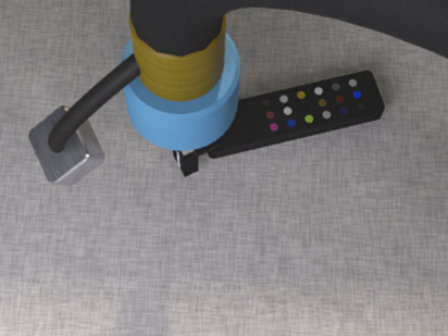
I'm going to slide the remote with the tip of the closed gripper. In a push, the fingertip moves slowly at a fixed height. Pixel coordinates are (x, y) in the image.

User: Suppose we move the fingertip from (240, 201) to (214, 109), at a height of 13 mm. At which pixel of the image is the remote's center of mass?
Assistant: (291, 114)

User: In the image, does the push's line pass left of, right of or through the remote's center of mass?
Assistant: Left of it

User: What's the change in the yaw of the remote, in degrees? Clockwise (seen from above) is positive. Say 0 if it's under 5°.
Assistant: 28
